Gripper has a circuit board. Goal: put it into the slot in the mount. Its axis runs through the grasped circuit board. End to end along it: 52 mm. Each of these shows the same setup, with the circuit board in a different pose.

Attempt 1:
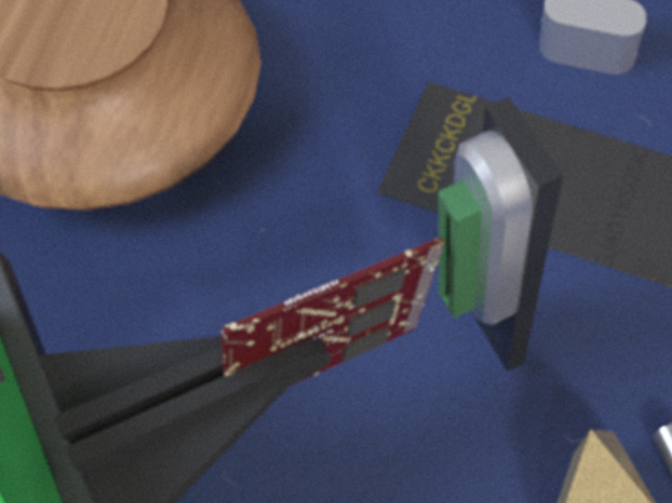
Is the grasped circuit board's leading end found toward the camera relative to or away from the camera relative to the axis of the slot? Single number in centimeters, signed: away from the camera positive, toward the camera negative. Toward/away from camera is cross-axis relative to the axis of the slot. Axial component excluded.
+0.67

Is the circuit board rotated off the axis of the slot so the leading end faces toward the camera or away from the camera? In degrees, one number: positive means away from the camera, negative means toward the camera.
+10
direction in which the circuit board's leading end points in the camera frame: [0.83, -0.38, 0.41]

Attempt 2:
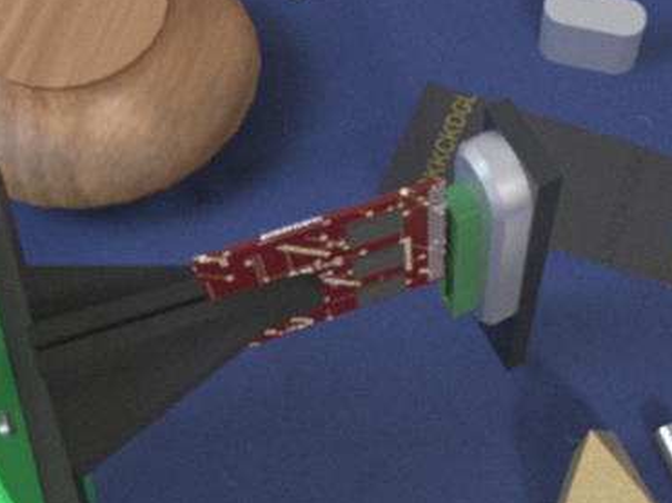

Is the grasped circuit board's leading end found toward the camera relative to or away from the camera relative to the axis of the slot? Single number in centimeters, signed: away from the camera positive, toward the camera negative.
-1.36

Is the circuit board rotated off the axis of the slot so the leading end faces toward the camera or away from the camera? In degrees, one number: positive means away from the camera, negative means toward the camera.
-2
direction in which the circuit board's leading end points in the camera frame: [0.92, -0.34, 0.21]

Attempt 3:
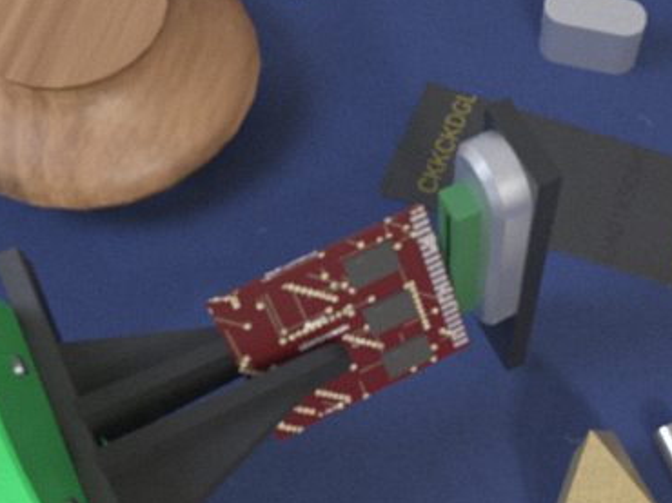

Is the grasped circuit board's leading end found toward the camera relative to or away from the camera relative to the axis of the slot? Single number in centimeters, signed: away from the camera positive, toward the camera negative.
+0.28

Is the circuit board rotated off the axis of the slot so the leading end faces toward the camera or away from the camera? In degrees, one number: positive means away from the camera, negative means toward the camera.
-2
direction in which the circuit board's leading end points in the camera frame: [0.88, -0.43, 0.20]

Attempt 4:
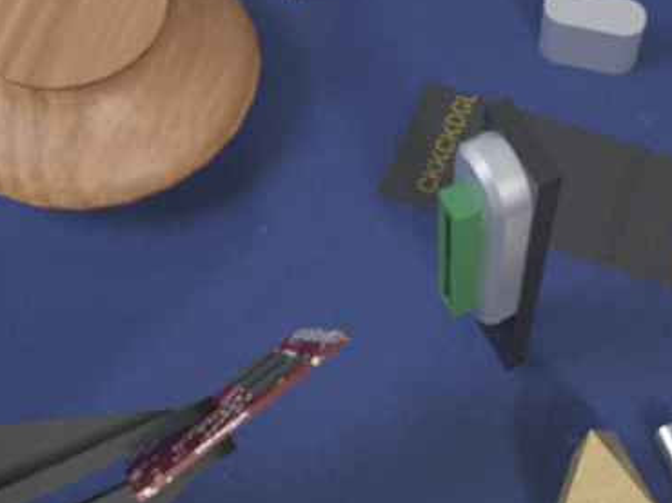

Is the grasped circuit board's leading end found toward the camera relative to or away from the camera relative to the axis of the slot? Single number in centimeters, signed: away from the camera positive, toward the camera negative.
+0.19

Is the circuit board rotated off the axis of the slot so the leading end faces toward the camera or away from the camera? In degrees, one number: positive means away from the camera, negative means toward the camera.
+6
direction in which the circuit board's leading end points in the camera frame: [0.74, -0.60, 0.31]

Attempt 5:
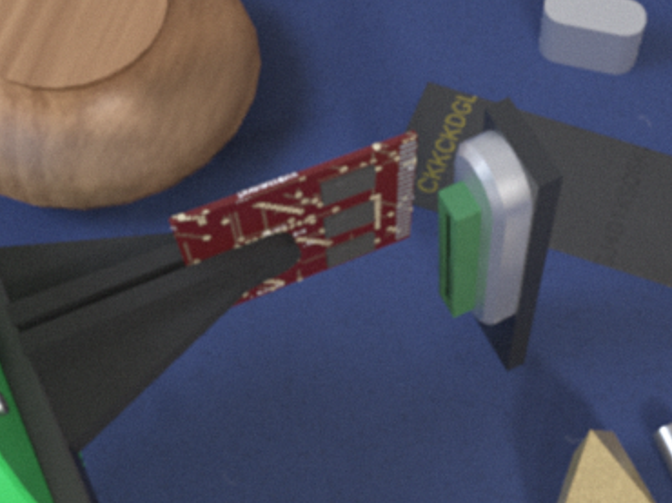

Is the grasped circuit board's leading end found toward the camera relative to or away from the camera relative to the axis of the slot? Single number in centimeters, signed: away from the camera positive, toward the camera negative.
-0.71

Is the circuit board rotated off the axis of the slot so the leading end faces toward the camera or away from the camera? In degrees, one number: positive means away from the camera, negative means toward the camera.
+2
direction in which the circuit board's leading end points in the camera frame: [0.88, -0.38, 0.28]

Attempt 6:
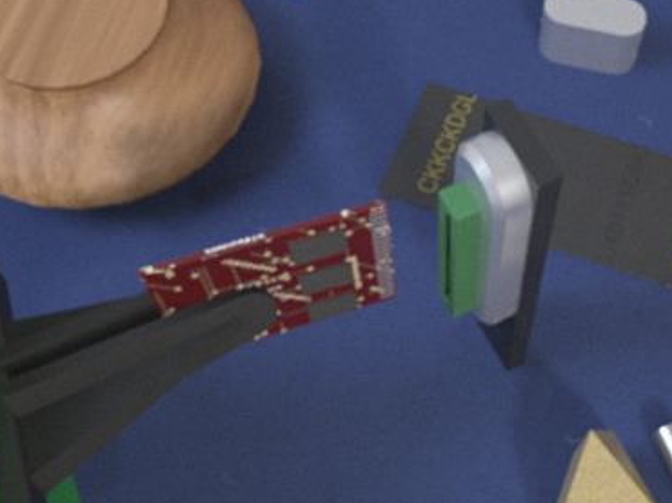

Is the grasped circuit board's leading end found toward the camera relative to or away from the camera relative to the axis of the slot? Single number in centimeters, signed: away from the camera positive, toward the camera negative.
-0.10

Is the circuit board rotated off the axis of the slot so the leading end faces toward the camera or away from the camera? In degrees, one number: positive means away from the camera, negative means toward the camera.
-4
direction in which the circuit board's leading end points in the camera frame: [0.94, -0.30, 0.18]
